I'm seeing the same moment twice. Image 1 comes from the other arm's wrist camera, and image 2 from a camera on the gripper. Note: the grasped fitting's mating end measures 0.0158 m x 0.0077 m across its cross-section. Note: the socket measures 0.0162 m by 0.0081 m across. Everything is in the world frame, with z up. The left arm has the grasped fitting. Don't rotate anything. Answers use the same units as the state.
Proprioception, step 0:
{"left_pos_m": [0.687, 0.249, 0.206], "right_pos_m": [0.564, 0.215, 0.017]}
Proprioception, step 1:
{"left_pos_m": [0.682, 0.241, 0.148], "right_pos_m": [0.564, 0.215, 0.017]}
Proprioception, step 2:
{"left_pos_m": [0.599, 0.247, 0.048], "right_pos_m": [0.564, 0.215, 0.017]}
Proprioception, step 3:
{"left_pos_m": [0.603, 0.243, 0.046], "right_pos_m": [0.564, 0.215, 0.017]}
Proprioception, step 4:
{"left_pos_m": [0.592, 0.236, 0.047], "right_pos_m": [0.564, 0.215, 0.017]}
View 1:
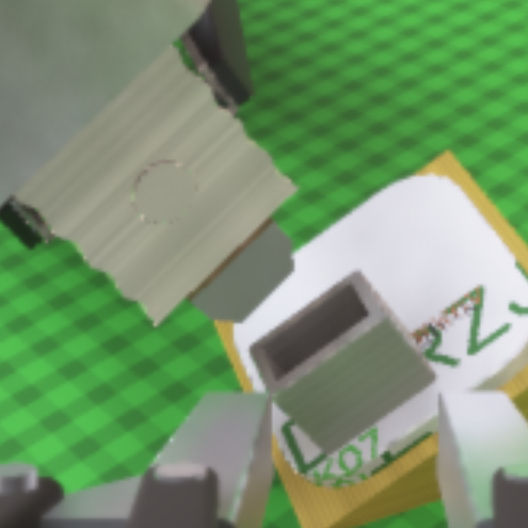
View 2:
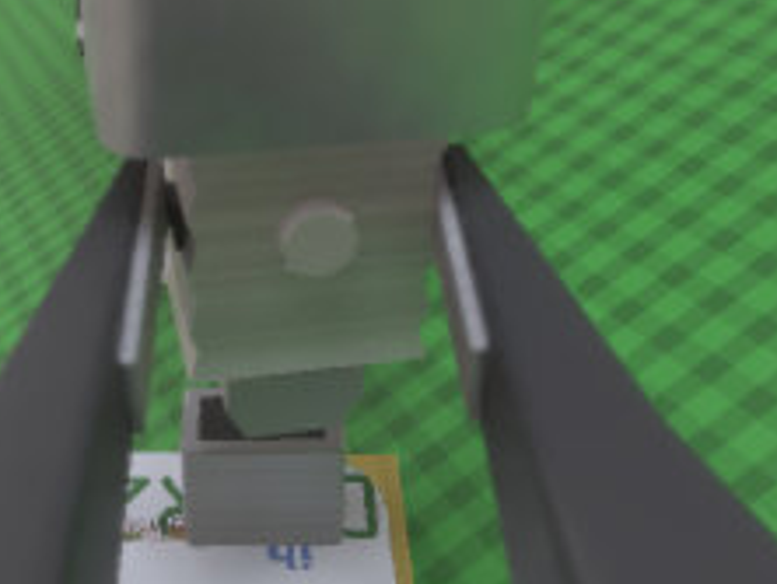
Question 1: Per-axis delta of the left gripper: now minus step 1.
[-0.090, -0.005, -0.101]

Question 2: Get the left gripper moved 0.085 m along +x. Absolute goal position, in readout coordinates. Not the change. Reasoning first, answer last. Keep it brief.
Now at [0.592, 0.236, 0.047]
Move by [0.085, 0.000, 0.000]
x: 0.592 + 0.085 = 0.677
y: 0.236 + 0.000 = 0.236
z: 0.047 + 0.000 = 0.047
Answer: [0.677, 0.236, 0.047]
